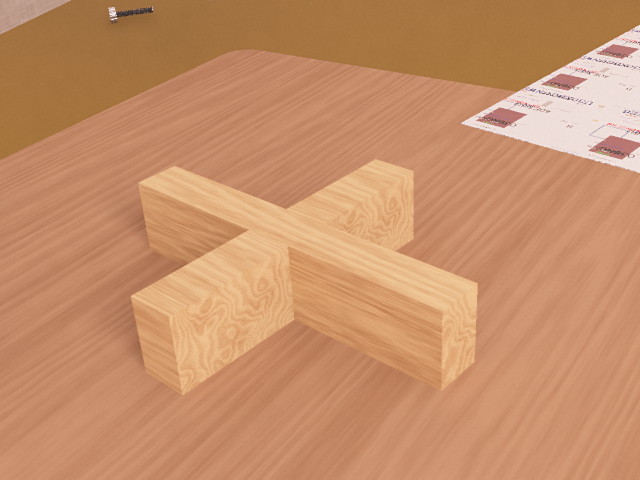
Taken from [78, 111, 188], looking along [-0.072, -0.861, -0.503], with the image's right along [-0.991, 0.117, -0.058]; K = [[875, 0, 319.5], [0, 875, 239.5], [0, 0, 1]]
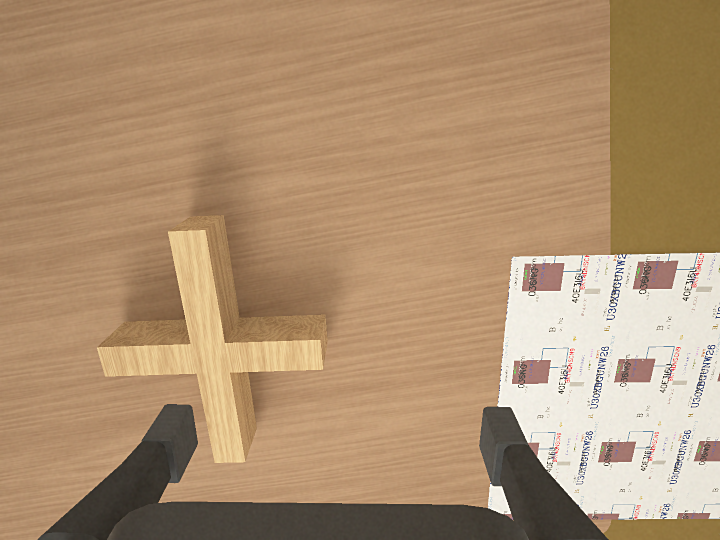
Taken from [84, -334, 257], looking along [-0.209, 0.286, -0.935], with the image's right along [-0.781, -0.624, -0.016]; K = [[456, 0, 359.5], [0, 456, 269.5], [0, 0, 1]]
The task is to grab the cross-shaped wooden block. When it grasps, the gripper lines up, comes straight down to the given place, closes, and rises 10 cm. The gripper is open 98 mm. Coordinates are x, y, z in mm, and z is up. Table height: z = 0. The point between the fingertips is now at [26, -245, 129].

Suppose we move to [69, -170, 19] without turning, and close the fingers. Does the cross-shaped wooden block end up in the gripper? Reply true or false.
false
